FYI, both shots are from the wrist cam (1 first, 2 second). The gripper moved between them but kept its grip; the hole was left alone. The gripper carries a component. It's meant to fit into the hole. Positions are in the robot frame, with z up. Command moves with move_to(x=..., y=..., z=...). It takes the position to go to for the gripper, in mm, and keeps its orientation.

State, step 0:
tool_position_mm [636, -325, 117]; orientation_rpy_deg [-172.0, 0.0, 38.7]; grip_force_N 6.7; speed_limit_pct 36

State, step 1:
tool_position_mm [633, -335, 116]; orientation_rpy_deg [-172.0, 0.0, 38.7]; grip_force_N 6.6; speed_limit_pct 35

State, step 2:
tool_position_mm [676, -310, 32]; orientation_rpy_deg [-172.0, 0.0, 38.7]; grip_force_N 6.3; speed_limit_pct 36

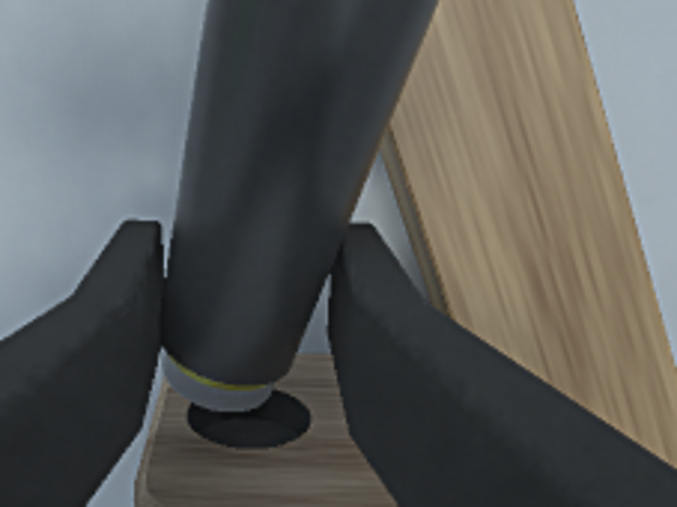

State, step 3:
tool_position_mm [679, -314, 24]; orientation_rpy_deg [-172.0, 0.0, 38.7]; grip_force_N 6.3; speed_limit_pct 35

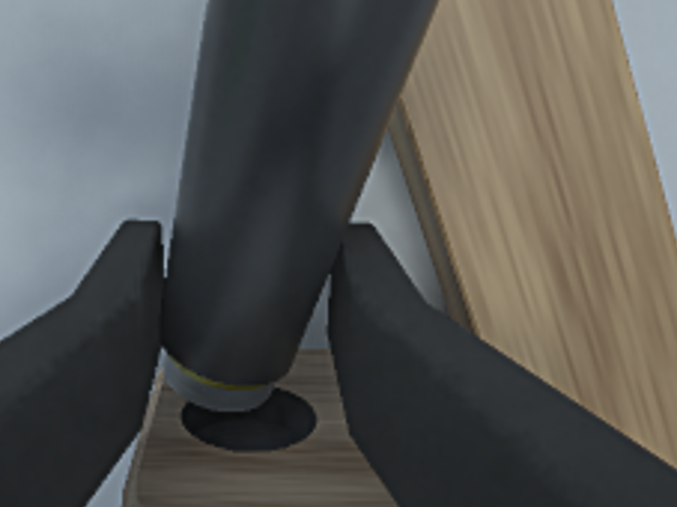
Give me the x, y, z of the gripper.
[679, -314, 24]

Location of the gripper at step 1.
[633, -335, 116]

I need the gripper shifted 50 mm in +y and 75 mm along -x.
move_to(x=604, y=-264, z=24)
